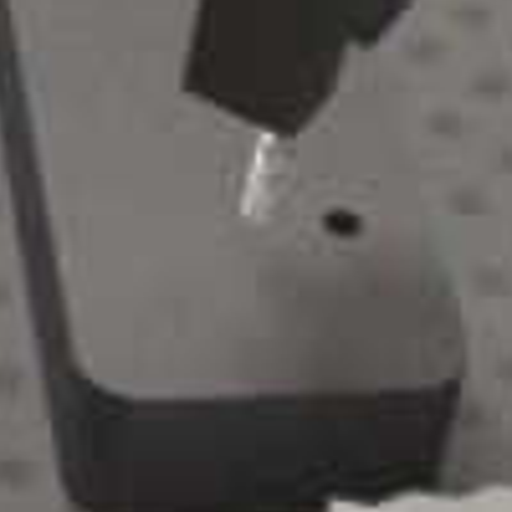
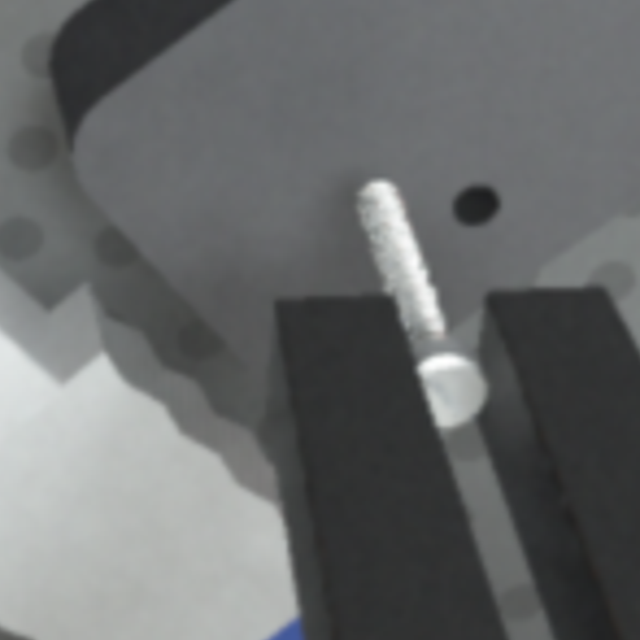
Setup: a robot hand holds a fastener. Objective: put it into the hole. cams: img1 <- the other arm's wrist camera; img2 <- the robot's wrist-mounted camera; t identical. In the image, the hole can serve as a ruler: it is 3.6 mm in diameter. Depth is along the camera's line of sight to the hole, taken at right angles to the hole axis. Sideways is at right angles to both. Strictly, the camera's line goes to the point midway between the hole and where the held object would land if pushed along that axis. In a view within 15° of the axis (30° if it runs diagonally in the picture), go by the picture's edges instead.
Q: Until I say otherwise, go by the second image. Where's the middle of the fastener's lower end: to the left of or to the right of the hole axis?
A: left

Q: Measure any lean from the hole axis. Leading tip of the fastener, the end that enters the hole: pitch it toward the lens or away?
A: Away

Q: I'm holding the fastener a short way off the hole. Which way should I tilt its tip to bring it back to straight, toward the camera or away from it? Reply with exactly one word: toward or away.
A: away

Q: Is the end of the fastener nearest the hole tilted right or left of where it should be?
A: right

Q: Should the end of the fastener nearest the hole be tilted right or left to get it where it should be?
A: left

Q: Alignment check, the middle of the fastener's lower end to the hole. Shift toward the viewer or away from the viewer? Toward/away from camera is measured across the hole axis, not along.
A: away

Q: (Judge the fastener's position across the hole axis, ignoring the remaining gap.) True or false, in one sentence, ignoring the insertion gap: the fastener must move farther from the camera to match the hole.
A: True, it must move farther from the camera.

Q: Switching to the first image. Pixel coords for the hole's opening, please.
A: [342, 223]

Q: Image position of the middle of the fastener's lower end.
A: [259, 211]

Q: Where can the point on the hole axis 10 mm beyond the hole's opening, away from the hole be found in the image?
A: [359, 131]

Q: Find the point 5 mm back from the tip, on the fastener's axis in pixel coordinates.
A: [271, 168]

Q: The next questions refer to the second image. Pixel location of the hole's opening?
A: [476, 205]

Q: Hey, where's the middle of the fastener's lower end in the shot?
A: [377, 198]

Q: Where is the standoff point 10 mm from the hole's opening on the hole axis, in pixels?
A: [515, 275]

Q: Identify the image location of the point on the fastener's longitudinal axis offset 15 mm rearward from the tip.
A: [422, 330]

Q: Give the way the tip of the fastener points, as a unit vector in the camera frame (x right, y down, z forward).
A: [-0.01, -0.52, 0.85]

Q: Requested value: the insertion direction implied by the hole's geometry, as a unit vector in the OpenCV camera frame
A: [-0.04, -0.43, 0.90]

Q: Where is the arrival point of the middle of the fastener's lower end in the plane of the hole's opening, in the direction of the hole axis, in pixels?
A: [360, 162]

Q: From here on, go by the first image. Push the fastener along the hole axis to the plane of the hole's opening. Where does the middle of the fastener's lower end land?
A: [251, 260]

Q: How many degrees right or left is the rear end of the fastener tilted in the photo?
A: 5° right.

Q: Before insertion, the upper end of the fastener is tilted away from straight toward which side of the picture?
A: Right
